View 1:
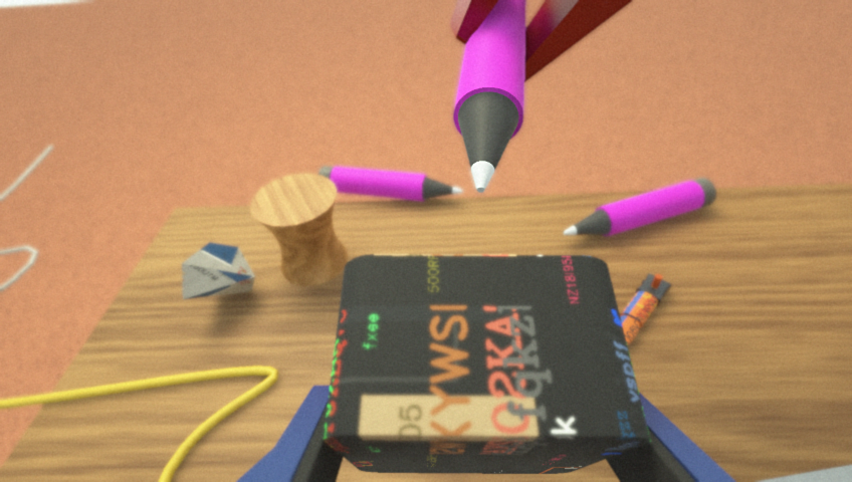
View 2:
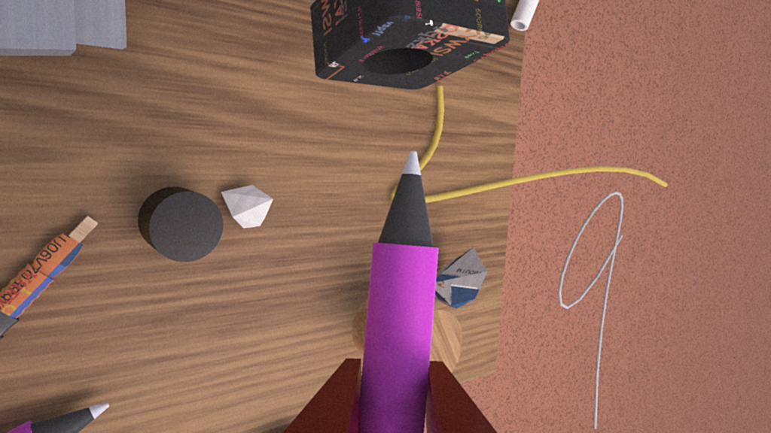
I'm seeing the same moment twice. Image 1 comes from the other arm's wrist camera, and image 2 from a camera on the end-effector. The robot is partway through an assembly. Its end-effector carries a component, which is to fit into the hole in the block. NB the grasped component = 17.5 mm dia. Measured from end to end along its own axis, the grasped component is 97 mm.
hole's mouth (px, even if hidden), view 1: (478, 317)
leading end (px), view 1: (480, 190)
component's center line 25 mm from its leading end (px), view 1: (487, 119)
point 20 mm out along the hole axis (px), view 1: (472, 231)
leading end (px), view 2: (413, 151)
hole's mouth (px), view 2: (397, 62)
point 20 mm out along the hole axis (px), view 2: (404, 131)
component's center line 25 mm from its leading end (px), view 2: (405, 244)
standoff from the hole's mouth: 27 mm
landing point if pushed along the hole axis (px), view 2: (404, 54)
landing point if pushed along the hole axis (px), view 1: (489, 306)

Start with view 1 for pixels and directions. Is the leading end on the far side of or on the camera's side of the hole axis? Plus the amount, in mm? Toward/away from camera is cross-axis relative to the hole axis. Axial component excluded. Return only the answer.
5 mm to the camera's side

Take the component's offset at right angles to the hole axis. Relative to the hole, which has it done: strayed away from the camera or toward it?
toward

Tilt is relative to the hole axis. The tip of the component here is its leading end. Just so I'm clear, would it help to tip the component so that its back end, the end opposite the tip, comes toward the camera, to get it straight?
Yes

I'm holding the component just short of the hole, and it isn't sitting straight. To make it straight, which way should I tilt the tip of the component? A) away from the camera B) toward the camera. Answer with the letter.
A

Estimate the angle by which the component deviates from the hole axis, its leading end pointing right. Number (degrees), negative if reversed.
-7

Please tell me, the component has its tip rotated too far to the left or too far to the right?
Too far to the left.
